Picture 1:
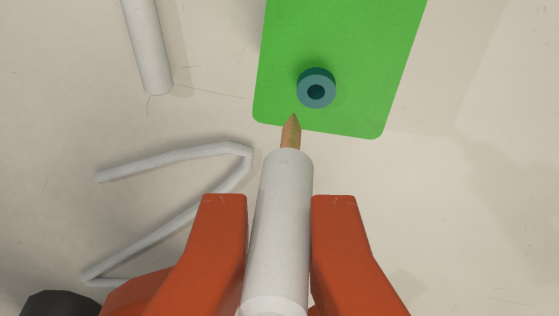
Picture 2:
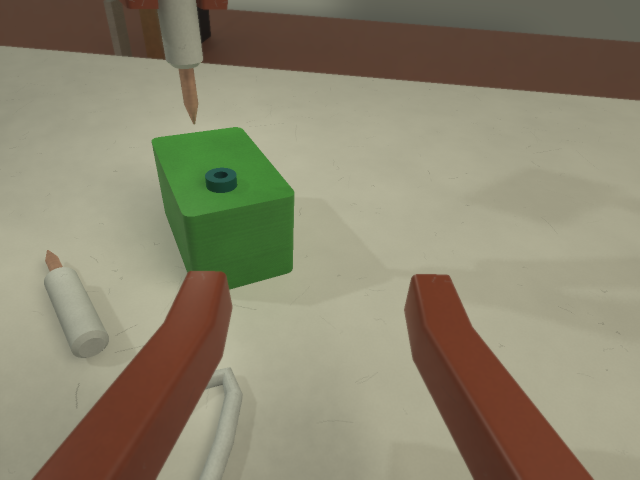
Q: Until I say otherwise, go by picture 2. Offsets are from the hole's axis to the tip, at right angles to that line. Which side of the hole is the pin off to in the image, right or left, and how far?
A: Left, 8.5 mm

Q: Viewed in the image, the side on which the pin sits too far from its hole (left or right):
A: Left

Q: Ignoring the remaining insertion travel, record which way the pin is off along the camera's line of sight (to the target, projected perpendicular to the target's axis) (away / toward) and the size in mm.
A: Away, 3.1 mm

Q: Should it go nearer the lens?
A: Yes

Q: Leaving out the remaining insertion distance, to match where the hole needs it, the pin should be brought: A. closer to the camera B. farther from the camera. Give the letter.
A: A
